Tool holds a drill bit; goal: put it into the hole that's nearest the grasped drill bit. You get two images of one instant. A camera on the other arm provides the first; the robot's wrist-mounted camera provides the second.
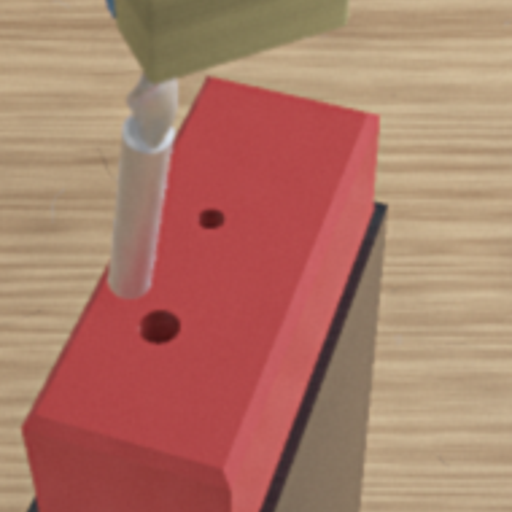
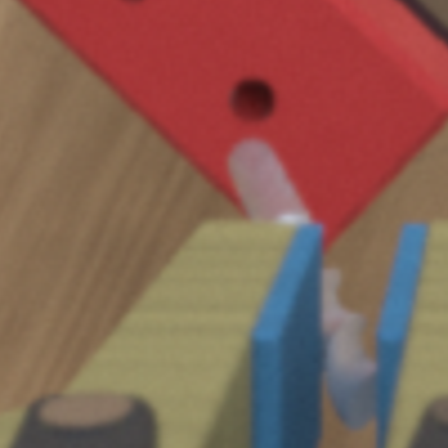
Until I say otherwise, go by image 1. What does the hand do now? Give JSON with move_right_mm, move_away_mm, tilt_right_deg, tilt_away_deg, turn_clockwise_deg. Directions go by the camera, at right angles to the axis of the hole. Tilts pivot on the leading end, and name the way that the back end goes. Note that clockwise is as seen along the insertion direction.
{"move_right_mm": 3.0, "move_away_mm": 2.7, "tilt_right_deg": -6, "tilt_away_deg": 14, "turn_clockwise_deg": 0}
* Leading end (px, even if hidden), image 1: [129, 281]
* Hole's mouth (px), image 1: [159, 326]
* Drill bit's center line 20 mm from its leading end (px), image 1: [140, 195]
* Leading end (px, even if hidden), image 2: [251, 162]
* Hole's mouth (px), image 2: [252, 100]
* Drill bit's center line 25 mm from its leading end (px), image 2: [280, 221]
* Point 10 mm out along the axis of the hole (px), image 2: [238, 121]
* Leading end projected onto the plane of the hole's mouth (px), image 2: [268, 133]
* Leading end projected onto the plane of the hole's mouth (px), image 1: [136, 347]
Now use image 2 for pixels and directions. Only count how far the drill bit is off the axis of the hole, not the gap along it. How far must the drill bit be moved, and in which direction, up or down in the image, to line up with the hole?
3.6 mm up
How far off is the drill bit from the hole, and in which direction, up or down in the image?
3.6 mm down
